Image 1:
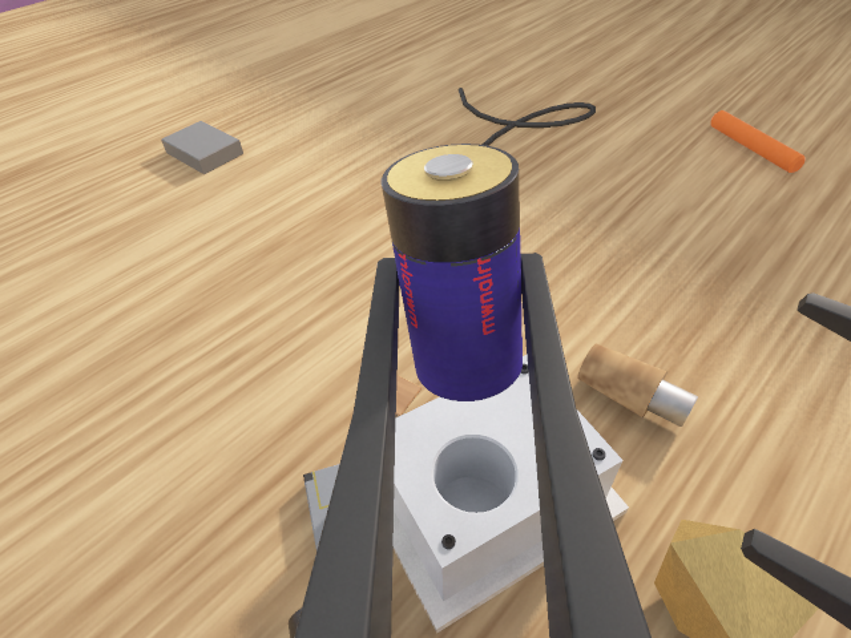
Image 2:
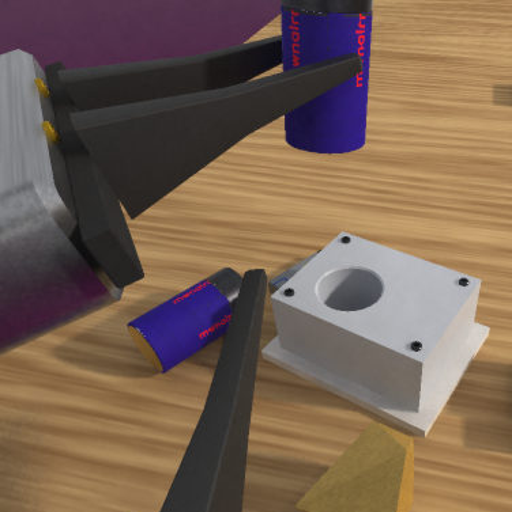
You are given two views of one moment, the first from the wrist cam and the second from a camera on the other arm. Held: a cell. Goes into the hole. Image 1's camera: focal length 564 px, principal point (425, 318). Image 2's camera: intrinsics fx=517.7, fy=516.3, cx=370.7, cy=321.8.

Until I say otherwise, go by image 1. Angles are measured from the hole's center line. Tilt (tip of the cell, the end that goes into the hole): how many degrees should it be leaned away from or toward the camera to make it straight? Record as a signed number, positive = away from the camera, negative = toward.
7°
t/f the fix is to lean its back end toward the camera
true
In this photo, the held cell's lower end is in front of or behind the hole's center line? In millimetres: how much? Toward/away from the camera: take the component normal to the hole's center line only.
In front, 4.5 mm
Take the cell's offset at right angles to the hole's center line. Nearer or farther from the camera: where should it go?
farther
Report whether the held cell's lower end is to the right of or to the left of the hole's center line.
Left
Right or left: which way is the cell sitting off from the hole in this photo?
left
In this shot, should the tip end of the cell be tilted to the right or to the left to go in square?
It should be tilted to the left.
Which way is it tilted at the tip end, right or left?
right
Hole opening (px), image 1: (474, 472)
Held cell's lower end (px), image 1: (468, 362)
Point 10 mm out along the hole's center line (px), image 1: (475, 456)
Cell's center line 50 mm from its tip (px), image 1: (448, 170)
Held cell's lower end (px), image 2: (325, 141)
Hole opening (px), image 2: (349, 287)
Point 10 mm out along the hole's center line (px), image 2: (348, 268)
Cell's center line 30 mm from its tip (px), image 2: (326, 38)
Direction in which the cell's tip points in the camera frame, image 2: [-0.06, 0.80, 0.59]
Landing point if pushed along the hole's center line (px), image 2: (336, 286)
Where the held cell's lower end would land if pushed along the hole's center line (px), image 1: (464, 484)
